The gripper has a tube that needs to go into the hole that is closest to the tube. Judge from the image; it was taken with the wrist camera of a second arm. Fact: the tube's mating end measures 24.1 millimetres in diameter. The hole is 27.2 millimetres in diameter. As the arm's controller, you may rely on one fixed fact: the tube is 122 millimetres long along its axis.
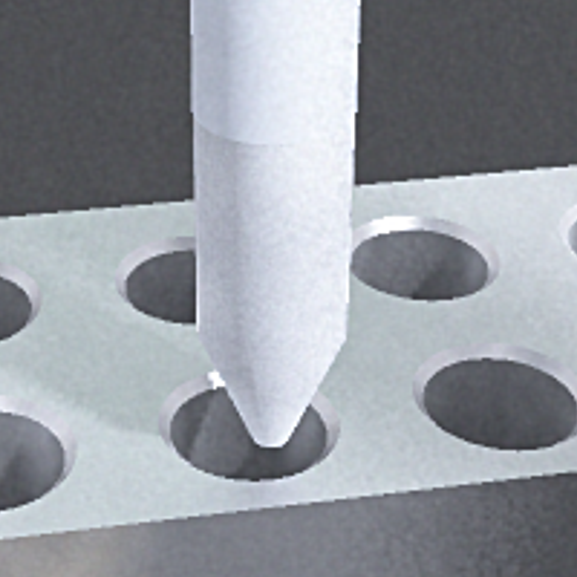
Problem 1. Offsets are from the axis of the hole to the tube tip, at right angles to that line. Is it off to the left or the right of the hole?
right
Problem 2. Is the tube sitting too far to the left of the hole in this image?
No
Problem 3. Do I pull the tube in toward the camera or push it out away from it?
Push it out away from the camera, 6.7 mm.
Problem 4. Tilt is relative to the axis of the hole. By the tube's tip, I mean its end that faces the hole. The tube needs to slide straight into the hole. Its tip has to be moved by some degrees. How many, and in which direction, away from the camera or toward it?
1.9 degrees, away from the camera.
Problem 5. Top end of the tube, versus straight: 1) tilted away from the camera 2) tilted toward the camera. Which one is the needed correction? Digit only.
2
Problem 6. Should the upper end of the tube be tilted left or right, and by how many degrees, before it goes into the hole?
Right, 2.2 degrees
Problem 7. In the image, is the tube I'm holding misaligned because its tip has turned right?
Yes
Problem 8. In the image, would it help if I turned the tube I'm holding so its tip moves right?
No
